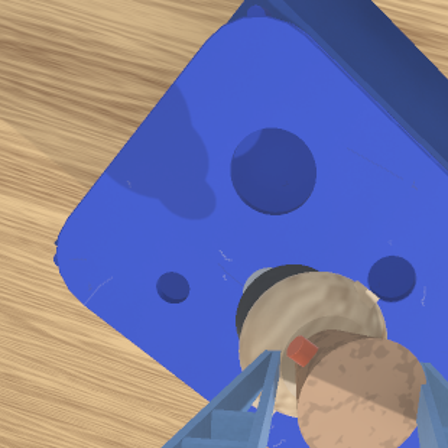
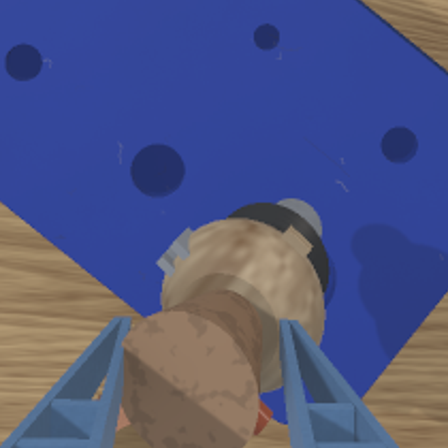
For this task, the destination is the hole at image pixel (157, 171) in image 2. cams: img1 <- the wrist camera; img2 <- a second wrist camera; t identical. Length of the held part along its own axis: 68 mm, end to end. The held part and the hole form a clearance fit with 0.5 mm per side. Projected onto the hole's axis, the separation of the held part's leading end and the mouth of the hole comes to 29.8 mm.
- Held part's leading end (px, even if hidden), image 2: (295, 225)
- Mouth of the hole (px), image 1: (391, 279)
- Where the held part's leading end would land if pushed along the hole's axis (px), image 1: (277, 259)
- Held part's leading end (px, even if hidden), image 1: (267, 291)
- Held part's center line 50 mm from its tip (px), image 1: (330, 364)
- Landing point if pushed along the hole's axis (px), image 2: (284, 185)
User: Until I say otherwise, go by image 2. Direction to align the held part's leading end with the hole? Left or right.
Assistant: Left
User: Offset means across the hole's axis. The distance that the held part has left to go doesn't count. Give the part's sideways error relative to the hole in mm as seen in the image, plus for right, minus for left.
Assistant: +34.1 mm
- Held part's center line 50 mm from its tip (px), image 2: (223, 330)
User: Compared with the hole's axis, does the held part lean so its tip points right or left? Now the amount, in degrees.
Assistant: Right, 20 degrees
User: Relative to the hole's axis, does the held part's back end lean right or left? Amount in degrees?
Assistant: Left, 20 degrees
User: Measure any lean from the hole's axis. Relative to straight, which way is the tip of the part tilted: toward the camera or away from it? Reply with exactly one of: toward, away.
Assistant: toward
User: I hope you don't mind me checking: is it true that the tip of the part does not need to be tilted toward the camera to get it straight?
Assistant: Yes
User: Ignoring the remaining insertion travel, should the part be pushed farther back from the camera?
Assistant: No.
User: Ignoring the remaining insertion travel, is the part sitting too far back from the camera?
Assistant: Yes.
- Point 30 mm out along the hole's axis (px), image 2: (148, 209)
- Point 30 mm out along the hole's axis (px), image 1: (398, 314)
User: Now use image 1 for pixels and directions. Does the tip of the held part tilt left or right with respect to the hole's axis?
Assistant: Left
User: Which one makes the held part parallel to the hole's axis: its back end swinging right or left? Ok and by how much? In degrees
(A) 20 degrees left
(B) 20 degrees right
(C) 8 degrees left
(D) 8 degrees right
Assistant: A
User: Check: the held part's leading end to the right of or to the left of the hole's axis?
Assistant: Left
